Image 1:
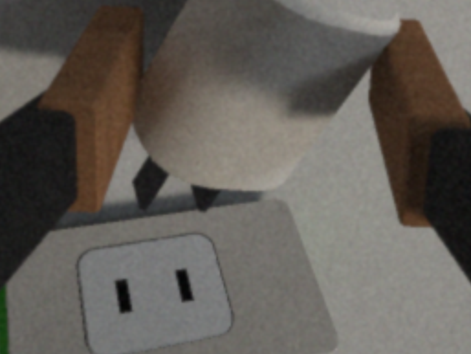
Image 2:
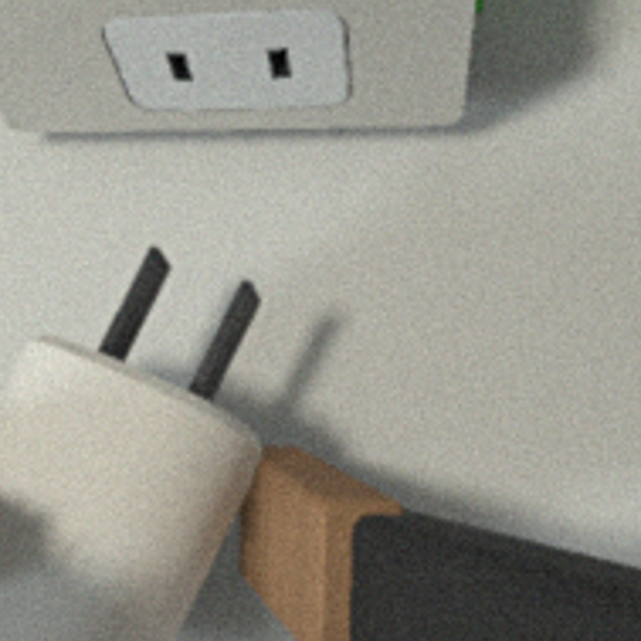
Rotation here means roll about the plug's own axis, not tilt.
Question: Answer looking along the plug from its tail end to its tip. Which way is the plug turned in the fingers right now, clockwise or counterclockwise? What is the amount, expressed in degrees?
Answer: Counterclockwise, 24°

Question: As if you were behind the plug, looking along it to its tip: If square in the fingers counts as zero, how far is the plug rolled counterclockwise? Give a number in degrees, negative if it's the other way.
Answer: 24
